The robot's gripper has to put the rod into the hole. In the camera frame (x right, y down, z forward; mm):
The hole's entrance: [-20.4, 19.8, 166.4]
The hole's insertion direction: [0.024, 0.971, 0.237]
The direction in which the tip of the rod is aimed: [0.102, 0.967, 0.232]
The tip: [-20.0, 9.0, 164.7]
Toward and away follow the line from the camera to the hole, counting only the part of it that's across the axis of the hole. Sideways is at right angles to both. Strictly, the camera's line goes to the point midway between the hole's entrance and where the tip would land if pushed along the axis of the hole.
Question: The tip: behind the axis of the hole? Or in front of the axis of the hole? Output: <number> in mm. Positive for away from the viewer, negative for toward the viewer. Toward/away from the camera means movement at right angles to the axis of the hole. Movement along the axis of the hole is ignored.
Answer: 1
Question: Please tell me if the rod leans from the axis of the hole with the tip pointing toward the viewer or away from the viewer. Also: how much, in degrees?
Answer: 1° toward
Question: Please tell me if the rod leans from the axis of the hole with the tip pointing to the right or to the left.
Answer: Right
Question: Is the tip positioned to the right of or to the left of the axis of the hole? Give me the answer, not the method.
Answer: Right
